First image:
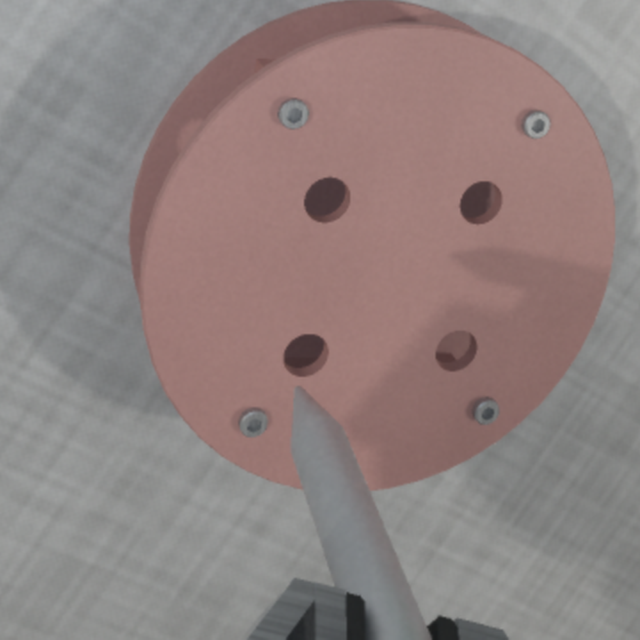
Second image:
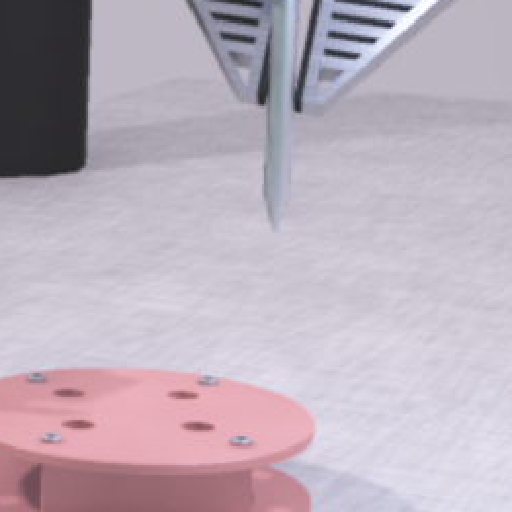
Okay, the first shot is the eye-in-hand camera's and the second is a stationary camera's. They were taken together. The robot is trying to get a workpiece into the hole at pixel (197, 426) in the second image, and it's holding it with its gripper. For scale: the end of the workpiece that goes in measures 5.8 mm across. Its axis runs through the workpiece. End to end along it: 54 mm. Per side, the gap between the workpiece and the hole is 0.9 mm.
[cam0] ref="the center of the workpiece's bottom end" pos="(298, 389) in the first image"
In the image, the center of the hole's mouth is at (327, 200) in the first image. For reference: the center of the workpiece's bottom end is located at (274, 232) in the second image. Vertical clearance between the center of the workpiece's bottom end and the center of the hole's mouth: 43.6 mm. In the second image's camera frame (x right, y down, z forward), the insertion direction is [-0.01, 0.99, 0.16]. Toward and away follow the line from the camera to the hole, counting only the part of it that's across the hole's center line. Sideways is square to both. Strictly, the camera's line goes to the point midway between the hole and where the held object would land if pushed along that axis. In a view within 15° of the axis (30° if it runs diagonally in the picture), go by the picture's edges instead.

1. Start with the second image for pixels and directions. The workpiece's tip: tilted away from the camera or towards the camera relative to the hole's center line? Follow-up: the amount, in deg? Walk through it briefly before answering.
If it were straight, the workpiece would be seen about 79° from end-on
It's seen about 82° from end-on
Its back end leans 82 - 79 = 3° away from the camera, so its tip points towards the camera
Final answer: 3° towards
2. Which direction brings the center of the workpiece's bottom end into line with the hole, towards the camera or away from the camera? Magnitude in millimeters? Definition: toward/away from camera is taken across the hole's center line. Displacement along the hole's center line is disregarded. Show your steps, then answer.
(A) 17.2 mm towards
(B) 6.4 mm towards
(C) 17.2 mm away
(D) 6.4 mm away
The second image: tip at (274, 232), hole at (197, 426)
The first image: tip at (298, 389), hole at (327, 200)
Let g be the gap along the axis, d the offset away from the second image's camera, and s the offset to the right in the second image
s ≈ 15.0 mm
In the second image it looks 43.6 mm out along the axis: 0.96 g + 0.27 d = 43.6
In the first image it looks -14.5 mm across the axis (right is positive): -0.76 d - 0.64 s = -14.5
Solving: g = 43.6 mm, d = 6.4 mm
Final answer: B
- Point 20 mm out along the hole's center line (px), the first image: (369, 258)
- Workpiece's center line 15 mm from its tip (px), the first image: (335, 489)
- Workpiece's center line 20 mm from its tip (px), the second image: (279, 142)
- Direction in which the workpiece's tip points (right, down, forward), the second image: [-0.03, 0.99, 0.11]
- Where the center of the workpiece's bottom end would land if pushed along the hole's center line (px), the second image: (266, 423)
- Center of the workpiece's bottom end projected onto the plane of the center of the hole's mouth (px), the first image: (225, 222)
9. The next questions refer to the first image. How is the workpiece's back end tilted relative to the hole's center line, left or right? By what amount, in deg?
2° left
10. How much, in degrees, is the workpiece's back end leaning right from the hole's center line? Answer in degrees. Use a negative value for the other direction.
-2
